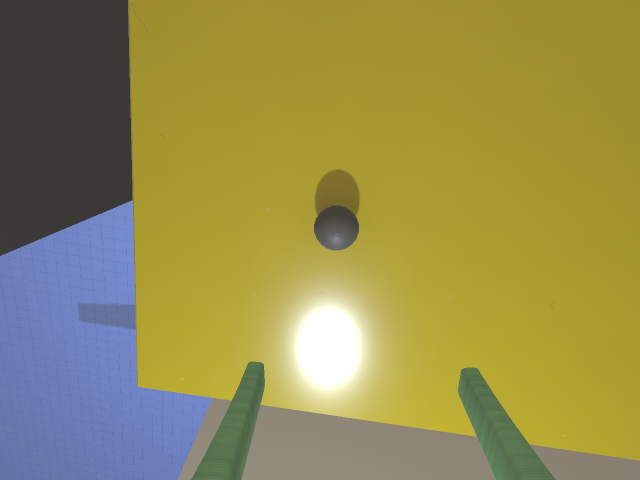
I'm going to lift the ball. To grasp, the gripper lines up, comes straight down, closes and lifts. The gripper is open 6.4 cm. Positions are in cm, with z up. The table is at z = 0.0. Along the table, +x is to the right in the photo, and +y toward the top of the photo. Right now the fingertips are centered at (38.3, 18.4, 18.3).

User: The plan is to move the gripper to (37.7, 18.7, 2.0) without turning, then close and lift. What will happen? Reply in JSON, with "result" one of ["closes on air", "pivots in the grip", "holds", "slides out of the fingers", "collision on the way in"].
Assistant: {"result": "holds"}

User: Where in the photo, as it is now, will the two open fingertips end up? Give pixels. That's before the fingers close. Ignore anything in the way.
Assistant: (296, 225) and (381, 226)

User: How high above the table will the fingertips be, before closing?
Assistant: 2.0 cm
